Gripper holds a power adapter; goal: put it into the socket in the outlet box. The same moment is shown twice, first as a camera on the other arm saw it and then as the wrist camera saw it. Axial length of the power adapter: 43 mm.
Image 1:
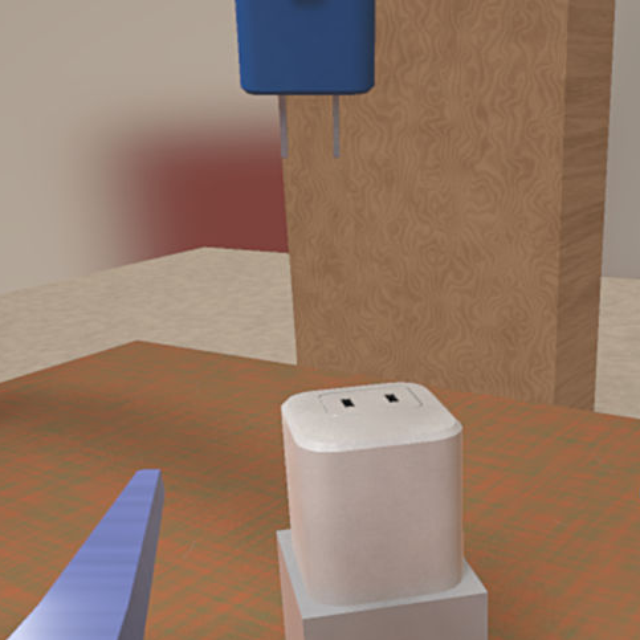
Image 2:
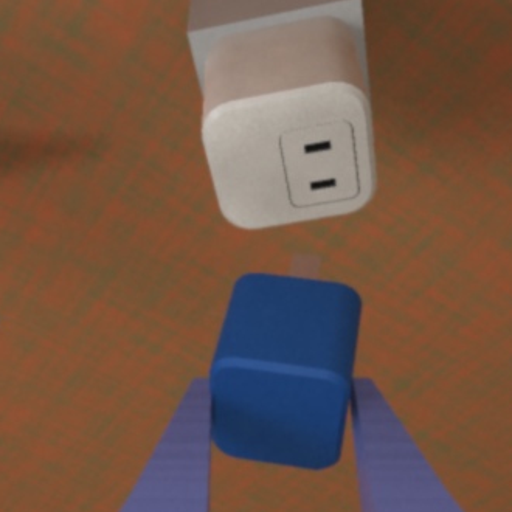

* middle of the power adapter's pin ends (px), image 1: (310, 155)
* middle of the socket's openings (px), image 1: (369, 400)
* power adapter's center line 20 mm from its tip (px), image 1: (308, 68)
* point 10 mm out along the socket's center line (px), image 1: (368, 366)
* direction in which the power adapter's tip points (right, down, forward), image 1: [0.01, 0.83, 0.55]
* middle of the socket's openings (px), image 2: (320, 166)
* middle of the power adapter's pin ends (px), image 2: (305, 277)
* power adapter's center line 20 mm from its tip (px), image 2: (293, 339)
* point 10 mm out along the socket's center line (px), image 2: (322, 184)
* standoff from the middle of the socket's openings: 66.8 mm
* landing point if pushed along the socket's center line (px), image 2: (292, 129)
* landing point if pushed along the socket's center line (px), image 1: (326, 412)

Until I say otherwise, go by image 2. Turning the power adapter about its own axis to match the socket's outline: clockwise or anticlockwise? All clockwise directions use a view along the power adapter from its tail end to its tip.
anticlockwise

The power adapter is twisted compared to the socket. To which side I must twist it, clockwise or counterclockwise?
Counterclockwise

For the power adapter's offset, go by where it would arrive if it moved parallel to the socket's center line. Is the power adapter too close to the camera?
Yes.

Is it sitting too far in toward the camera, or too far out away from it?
Too far in toward the camera

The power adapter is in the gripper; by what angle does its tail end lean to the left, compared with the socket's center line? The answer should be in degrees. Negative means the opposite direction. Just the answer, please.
+11

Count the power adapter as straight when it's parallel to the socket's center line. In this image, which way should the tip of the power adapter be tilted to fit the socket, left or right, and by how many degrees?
Left, 11 degrees

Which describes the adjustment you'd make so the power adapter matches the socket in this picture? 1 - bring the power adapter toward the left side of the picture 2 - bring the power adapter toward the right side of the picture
2

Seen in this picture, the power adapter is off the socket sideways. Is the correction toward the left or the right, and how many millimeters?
Toward the right, 7.0 mm
